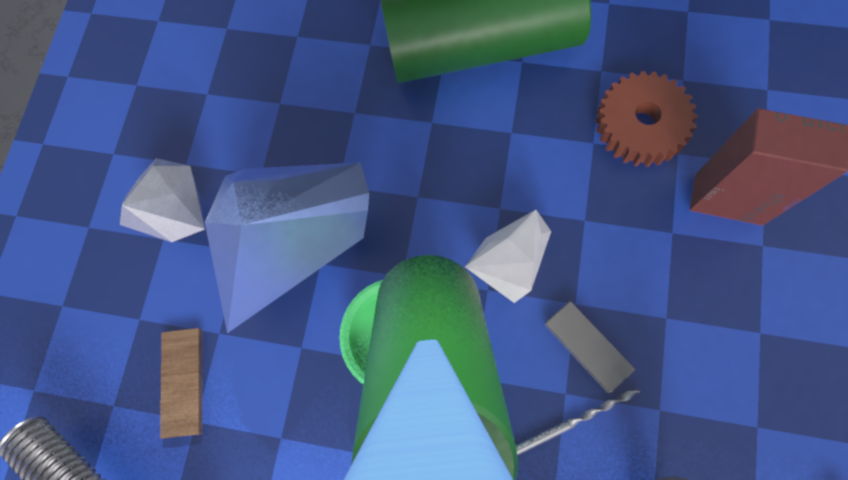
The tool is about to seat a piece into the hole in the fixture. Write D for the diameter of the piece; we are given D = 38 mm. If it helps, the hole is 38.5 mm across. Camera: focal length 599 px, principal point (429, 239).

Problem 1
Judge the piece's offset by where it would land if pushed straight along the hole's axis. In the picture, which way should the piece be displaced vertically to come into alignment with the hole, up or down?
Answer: Down
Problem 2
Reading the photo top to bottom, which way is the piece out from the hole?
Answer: Toward the top
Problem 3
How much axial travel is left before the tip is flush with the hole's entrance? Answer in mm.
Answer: Hard to tell from nearly end-on: about 3 to 28 mm. A look from the side would help.
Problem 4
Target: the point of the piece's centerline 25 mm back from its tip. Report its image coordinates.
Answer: (429, 335)
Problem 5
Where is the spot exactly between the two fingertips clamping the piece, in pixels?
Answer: (438, 432)
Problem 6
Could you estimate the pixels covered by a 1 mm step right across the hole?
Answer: 2.6
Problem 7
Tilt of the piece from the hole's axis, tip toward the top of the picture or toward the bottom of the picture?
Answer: Up
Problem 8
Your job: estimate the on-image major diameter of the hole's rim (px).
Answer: 100 px
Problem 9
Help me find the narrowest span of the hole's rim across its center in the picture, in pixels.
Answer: 97 px
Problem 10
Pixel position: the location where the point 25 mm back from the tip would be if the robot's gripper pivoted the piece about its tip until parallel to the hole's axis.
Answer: (422, 290)
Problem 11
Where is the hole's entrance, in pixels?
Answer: (397, 334)
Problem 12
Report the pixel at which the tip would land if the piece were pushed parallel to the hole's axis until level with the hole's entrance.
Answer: (430, 309)
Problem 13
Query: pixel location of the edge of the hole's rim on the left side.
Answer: (348, 335)
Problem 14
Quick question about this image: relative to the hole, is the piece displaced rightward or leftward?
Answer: It's displaced rightward.
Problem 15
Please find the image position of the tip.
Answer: (428, 303)
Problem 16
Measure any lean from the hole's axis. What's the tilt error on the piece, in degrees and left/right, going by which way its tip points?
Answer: 4° left
